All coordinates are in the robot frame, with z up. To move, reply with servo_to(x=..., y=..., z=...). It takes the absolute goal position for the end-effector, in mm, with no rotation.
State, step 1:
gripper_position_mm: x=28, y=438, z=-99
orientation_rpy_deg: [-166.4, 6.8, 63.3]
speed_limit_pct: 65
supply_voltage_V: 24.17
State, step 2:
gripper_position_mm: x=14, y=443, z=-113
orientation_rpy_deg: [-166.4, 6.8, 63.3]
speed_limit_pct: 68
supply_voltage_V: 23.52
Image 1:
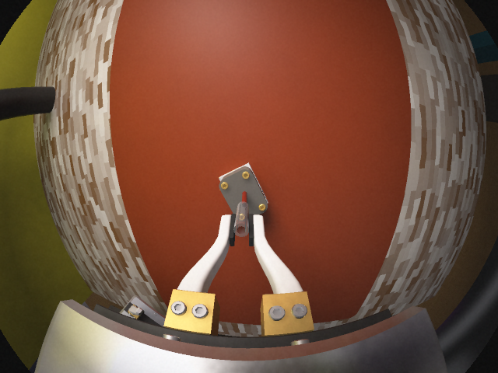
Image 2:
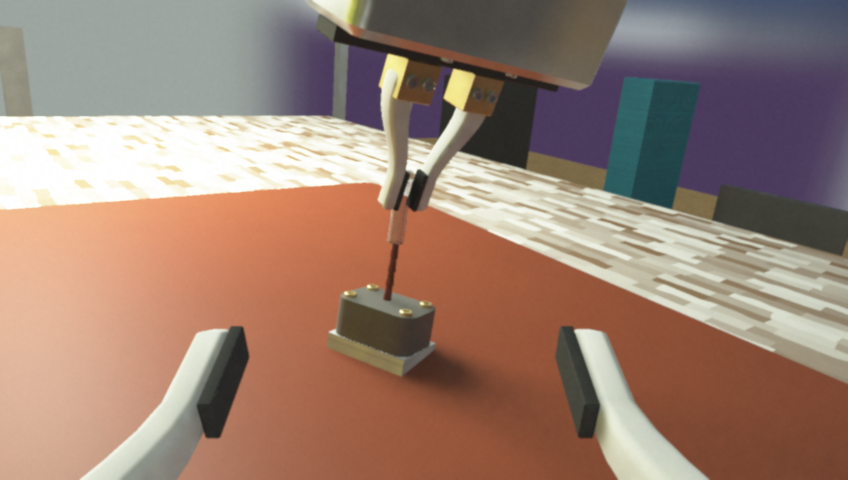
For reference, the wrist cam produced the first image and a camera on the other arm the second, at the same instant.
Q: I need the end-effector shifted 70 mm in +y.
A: servo_to(x=14, y=513, z=-113)
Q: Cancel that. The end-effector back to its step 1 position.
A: servo_to(x=28, y=438, z=-99)
